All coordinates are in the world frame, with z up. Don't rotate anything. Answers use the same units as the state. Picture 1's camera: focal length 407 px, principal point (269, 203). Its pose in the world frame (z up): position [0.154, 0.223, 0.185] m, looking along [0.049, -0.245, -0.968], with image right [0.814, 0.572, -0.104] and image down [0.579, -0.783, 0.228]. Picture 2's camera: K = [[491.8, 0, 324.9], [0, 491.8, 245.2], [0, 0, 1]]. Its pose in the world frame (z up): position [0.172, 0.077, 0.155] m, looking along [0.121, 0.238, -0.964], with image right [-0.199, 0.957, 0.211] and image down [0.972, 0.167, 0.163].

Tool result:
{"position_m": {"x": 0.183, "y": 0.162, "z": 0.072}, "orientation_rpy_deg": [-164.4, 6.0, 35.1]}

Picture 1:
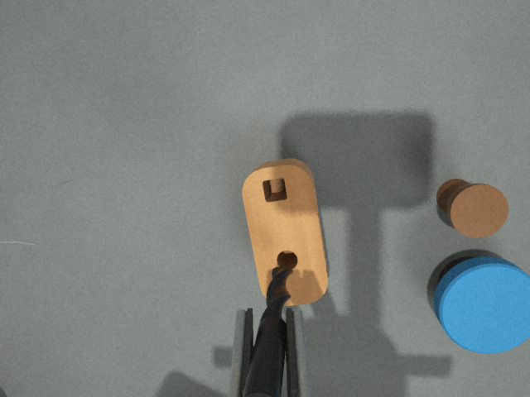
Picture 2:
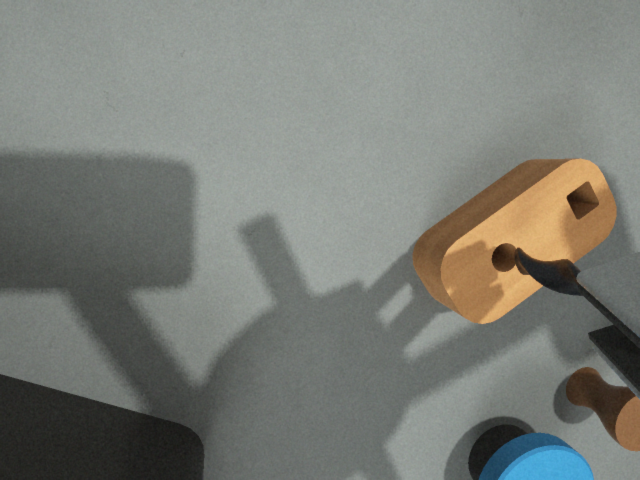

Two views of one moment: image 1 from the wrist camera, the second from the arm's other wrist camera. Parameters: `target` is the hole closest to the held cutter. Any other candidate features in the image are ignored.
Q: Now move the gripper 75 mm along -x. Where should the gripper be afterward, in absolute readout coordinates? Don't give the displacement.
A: {"x": 0.108, "y": 0.162, "z": 0.072}
